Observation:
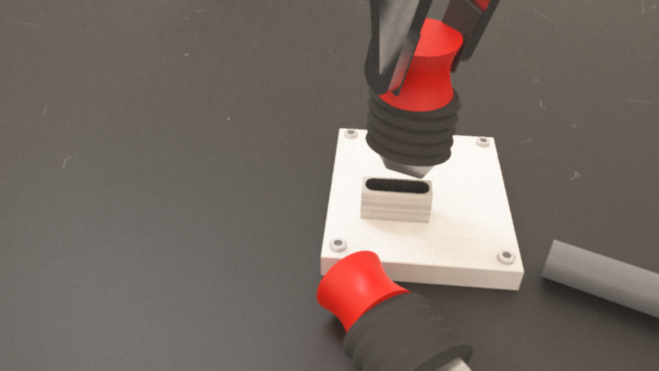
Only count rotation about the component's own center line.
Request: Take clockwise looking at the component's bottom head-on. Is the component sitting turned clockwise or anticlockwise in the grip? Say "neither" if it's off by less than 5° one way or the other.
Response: Clockwise
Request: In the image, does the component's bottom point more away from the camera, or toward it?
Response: Away
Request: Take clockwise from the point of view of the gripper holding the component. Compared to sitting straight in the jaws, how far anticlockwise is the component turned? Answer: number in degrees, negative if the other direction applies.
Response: 29
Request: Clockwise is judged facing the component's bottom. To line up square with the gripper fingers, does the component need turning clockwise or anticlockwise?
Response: Anticlockwise
